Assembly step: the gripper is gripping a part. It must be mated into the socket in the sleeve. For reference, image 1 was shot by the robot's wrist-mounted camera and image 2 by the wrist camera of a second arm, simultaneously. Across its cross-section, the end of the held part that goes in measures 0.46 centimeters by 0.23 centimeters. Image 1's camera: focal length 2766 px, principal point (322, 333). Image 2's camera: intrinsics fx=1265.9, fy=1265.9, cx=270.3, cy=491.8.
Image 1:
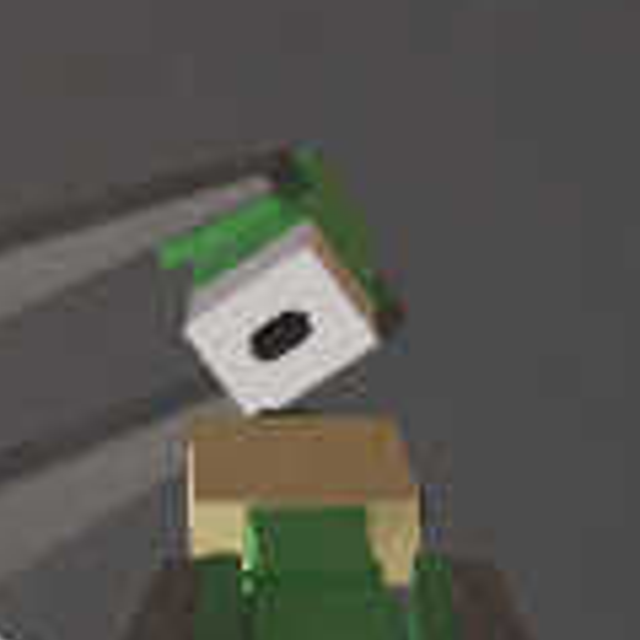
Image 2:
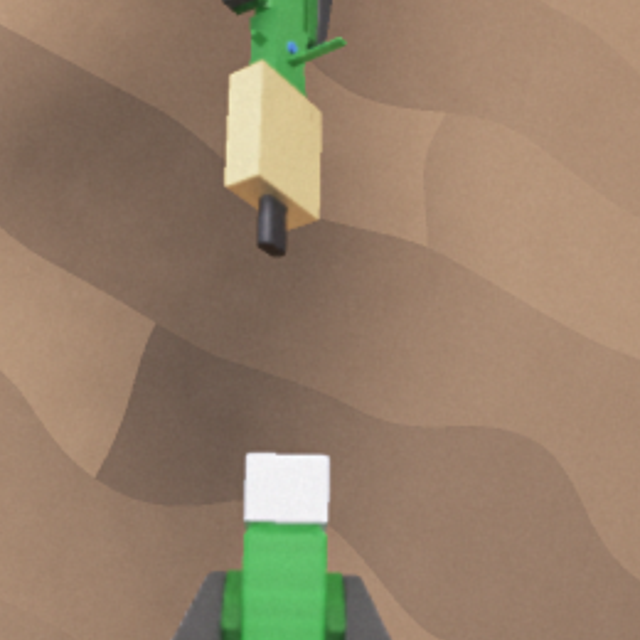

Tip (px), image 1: (284, 422)
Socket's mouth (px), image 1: (280, 335)
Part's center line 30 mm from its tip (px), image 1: (315, 590)
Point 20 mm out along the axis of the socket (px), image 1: (274, 430)
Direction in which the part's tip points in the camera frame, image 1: [-0.07, -0.28, 0.96]
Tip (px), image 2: (271, 249)
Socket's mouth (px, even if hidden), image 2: (287, 467)
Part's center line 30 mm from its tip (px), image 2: (278, 45)
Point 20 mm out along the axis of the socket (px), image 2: (291, 305)
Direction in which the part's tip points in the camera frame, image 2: [-0.03, 0.95, -0.30]
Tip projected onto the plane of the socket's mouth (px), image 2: (265, 472)
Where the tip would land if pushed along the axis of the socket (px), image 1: (291, 288)
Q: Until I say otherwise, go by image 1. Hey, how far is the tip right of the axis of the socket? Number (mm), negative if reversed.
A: 1
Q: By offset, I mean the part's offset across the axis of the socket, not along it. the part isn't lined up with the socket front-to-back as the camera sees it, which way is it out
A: forward, toward the camera
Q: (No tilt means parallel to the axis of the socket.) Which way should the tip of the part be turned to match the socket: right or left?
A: Right
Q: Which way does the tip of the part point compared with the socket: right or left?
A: Left
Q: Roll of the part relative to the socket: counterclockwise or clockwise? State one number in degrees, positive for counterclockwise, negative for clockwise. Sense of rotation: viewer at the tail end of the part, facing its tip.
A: -36
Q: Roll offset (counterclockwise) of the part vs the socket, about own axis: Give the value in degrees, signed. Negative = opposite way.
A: -36
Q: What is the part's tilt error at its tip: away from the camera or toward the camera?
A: The tip is off by 3° away from the camera.
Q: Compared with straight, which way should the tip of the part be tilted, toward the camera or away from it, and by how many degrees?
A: Toward the camera, 3°
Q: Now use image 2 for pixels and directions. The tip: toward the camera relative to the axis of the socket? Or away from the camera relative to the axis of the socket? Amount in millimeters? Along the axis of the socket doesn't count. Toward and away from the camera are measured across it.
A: Away, 3 mm
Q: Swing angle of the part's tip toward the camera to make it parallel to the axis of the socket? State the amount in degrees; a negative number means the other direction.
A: -5
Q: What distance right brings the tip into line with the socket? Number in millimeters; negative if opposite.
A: 3
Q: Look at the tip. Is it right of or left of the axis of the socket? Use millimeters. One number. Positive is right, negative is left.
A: -3
